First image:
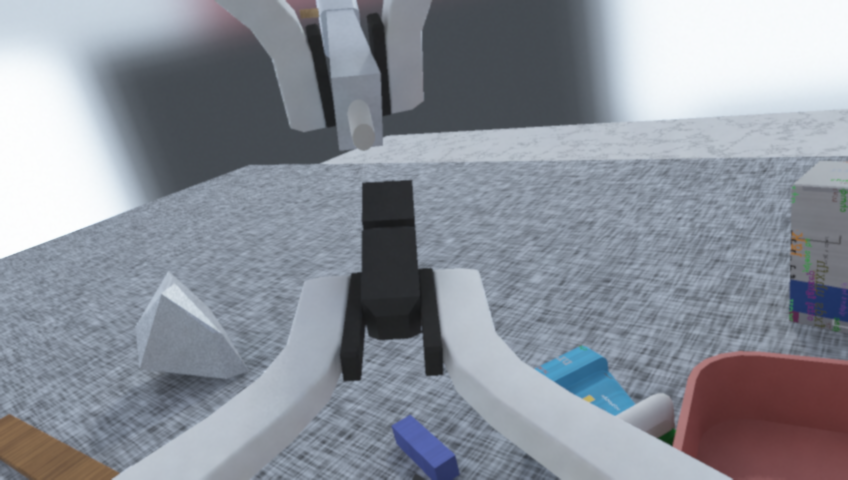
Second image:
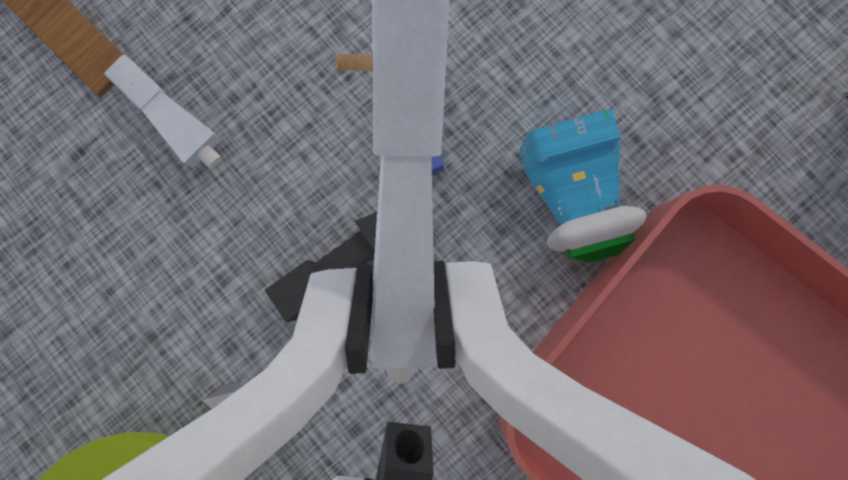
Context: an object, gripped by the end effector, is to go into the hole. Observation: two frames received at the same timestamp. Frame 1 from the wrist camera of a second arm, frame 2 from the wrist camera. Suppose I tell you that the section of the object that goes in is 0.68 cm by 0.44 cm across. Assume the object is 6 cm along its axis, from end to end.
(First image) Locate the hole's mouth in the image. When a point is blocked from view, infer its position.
[389, 202]
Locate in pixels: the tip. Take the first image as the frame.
[363, 137]
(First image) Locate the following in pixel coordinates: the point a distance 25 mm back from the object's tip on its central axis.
[348, 63]
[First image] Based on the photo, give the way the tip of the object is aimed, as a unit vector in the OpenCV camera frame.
[0.20, 0.75, -0.63]
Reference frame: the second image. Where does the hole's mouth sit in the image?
[409, 446]
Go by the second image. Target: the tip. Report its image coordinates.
[399, 370]
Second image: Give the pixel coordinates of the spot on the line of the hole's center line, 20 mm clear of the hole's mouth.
[430, 355]
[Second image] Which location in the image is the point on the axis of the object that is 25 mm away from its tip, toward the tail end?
[403, 227]
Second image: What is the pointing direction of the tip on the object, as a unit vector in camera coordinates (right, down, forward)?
[-0.04, 0.91, 0.42]
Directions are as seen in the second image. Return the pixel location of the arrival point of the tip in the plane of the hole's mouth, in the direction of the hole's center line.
[384, 444]
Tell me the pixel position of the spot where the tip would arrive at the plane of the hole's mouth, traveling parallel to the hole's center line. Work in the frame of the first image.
[363, 203]
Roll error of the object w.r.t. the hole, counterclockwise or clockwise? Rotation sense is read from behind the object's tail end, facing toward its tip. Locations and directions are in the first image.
counterclockwise
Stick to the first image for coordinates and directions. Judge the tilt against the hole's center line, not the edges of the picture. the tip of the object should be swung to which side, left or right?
left
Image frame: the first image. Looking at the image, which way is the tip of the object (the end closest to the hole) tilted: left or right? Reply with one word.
right
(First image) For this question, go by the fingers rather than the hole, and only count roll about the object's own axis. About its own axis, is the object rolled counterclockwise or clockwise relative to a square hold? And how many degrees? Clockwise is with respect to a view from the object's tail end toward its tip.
3.3° counterclockwise
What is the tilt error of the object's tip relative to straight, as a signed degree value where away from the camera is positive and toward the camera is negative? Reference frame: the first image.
-2.7°
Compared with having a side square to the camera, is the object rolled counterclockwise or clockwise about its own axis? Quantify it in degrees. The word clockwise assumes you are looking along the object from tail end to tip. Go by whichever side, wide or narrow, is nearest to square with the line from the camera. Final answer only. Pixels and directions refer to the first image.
6.3° counterclockwise
